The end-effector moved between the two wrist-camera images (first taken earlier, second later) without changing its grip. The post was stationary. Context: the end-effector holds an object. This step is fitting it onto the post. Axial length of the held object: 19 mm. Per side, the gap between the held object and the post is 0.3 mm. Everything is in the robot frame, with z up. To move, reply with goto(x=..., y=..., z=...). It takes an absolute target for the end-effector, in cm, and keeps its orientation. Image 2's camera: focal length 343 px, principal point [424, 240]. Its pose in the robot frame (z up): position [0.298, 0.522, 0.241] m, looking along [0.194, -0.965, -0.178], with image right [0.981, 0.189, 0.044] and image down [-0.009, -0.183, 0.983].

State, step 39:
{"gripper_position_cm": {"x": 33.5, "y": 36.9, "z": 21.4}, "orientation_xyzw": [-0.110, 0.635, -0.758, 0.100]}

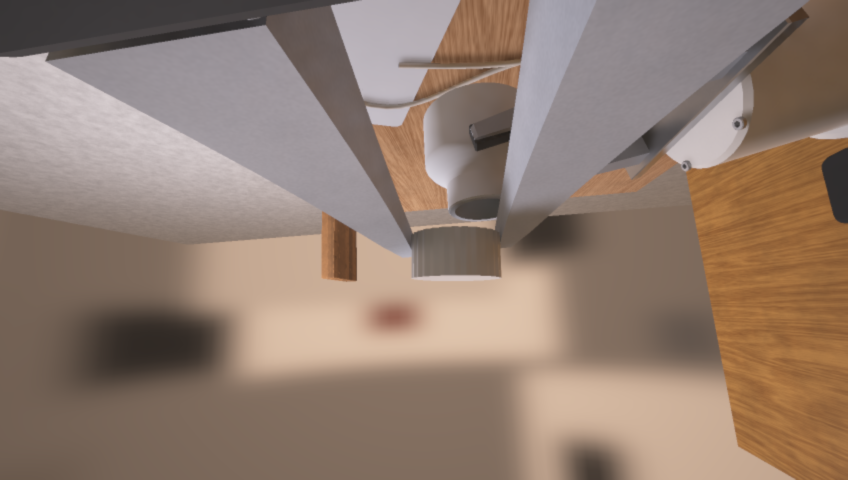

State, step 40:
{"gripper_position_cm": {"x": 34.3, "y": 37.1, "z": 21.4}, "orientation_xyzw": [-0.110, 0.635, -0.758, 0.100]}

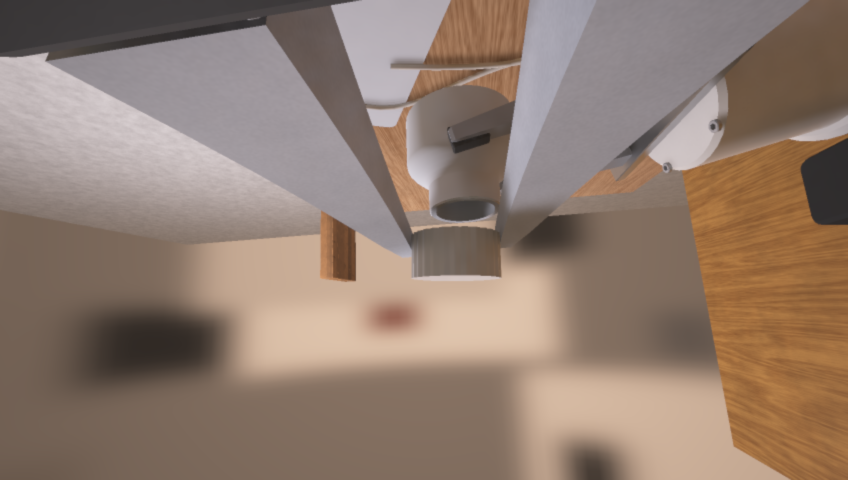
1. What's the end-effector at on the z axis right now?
21.4 cm

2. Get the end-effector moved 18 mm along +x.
goto(x=36.1, y=37.1, z=21.4)

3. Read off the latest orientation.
[-0.110, 0.635, -0.758, 0.100]
